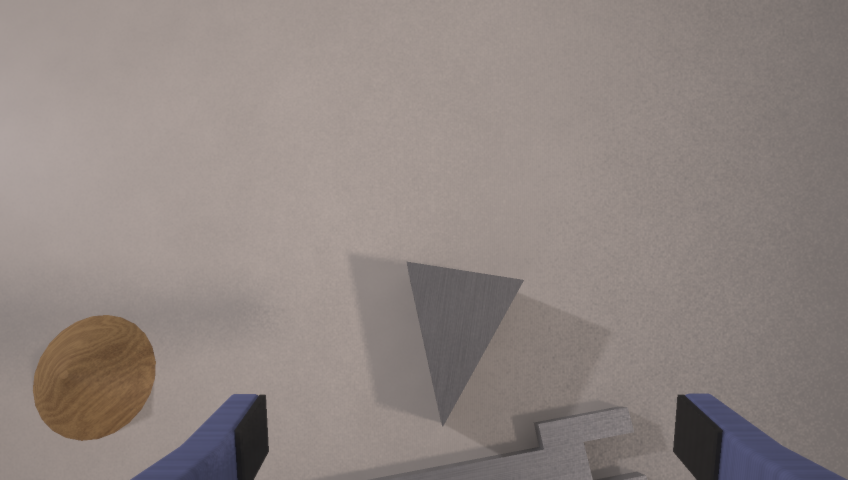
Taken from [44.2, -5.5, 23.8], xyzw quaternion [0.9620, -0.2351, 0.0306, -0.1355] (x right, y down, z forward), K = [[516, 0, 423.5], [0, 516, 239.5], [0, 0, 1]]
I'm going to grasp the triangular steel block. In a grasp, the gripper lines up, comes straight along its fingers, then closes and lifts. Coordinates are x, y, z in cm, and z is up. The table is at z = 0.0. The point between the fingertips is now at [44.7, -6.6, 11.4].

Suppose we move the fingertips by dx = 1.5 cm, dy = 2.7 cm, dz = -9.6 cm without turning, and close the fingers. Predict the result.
It's held firmly, and lifts cleanly.
